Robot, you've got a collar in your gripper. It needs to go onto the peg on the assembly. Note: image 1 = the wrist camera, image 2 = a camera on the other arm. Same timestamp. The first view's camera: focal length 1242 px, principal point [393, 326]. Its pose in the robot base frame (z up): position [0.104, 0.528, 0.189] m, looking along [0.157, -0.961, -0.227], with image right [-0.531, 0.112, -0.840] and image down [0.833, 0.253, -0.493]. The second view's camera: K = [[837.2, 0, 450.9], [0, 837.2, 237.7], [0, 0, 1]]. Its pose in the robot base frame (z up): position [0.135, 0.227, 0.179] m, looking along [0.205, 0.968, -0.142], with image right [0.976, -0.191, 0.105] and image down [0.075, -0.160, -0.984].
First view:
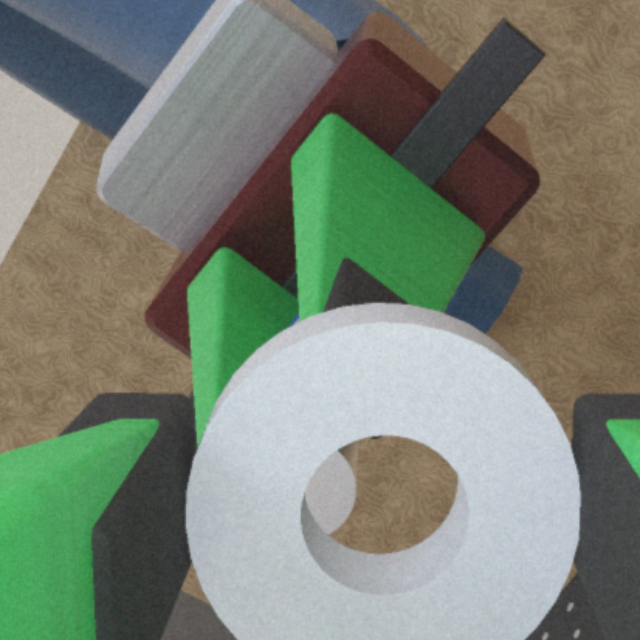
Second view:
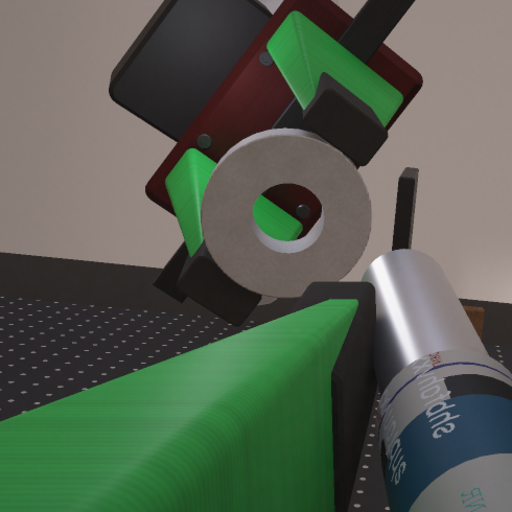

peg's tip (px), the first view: [301, 489]
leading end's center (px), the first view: [380, 481]
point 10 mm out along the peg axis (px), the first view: [296, 514]
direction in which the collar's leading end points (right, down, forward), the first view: [-0.05, -0.19, 0.98]
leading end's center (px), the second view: [288, 218]
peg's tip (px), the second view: [403, 291]
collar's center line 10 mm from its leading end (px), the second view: [287, 208]
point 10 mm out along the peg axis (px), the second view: [397, 273]
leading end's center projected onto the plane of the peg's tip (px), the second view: [286, 288]
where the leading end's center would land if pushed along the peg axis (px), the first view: [380, 376]

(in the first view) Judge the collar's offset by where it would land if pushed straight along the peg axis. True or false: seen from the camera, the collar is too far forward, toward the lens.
True

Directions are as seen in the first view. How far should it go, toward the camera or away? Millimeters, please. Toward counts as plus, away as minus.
-17.5 mm

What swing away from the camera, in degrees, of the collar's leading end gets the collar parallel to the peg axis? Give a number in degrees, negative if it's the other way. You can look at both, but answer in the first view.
0

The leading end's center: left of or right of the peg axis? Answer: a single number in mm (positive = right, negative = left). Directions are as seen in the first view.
9.2

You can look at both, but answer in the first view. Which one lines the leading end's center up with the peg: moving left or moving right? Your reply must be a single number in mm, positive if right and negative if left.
-9.2

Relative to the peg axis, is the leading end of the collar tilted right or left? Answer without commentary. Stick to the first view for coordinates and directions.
left

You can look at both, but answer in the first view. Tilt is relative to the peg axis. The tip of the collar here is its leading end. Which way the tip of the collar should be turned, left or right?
It should be turned to the right.

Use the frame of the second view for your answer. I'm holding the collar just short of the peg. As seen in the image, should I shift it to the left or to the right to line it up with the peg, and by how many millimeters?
To the right, 19.3 mm
